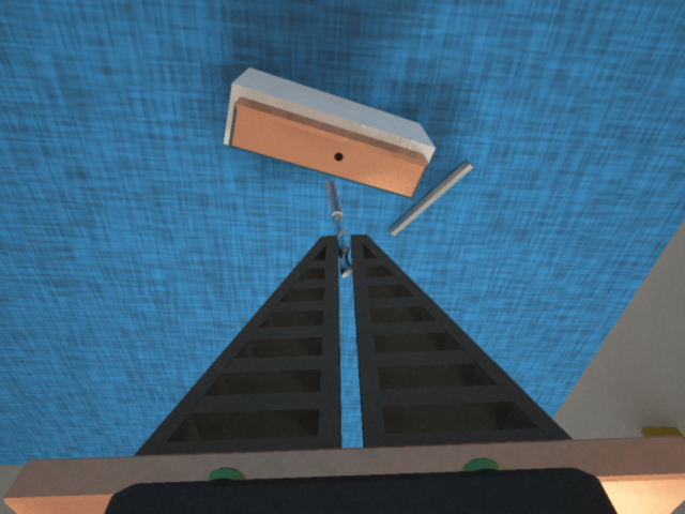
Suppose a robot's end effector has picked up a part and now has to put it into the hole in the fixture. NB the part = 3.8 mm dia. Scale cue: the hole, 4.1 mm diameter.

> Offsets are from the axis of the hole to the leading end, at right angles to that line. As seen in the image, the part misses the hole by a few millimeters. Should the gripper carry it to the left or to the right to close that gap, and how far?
To the right, 3 mm
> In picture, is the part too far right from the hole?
No
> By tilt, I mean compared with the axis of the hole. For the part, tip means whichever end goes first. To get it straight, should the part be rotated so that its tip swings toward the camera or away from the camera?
Away from the camera
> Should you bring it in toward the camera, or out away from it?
Out away from it
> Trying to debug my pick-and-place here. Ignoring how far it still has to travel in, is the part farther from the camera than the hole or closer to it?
Closer
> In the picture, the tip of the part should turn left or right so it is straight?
right
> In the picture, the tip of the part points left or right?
left
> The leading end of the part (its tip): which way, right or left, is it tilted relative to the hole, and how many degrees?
Left, 5°
